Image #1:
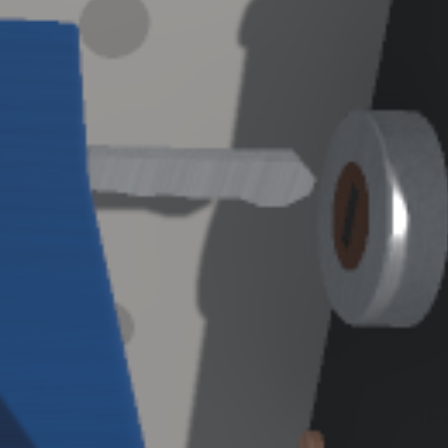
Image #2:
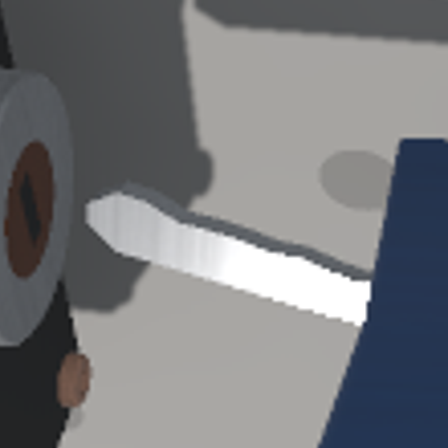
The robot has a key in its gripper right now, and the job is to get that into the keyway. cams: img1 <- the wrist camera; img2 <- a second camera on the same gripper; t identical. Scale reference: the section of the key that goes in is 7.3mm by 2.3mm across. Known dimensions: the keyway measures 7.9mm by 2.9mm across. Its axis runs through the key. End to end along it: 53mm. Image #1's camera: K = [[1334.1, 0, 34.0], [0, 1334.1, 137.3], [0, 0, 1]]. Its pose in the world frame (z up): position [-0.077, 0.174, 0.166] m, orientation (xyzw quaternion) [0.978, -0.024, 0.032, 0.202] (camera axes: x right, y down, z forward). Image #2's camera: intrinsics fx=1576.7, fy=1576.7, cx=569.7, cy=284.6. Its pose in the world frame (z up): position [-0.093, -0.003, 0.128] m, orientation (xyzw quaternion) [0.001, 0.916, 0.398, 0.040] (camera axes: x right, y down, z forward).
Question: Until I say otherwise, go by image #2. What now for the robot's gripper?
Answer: Swing the key's tail end 10 degrees up in the image and 5 degrees farther from the camera, pivoting on its leading end. Roll it 12 degrees counterclockwise, as seen from its tail end. Shift the key 1.0 mm down in the image and 4.7 mm closer to the camera. Then slide it straight in.
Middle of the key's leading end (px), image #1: (309, 180)
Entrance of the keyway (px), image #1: (350, 216)
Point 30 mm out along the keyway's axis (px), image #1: (105, 206)
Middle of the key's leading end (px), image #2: (92, 206)
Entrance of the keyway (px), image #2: (30, 210)
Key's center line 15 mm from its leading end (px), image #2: (236, 249)
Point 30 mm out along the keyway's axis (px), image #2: (343, 244)
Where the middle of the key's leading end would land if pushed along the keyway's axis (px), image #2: (47, 201)
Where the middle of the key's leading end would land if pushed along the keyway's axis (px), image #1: (344, 182)
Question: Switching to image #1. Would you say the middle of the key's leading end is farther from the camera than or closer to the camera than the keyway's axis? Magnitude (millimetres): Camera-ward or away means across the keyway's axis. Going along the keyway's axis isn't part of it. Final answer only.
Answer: 2.4 mm farther
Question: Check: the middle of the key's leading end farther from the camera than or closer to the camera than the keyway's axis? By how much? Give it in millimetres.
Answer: 2.4 mm farther
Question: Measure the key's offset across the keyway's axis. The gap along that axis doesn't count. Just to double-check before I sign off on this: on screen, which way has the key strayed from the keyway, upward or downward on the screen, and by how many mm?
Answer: Upward, 4.1 mm
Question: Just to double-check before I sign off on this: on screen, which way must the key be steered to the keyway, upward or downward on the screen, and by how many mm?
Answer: Downward, 4.1 mm
